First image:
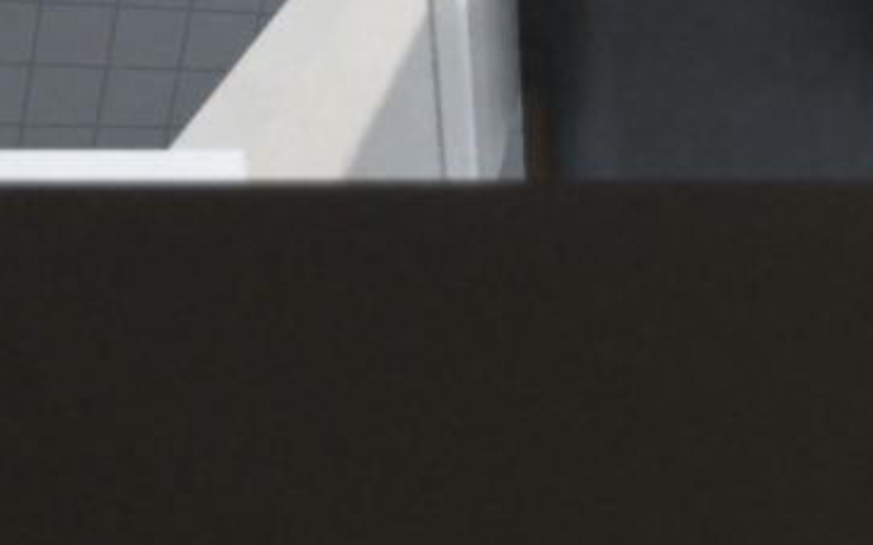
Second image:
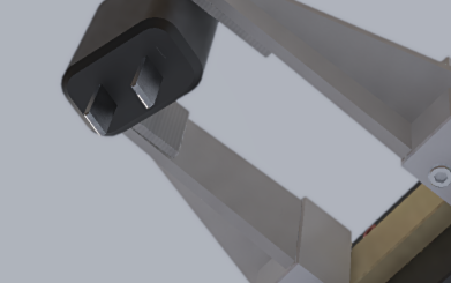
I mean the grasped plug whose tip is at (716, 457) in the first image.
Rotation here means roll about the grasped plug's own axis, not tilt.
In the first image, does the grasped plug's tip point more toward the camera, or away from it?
Away
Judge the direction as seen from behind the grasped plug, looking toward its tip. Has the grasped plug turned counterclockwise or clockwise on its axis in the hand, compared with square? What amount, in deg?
Counterclockwise, 16.8°
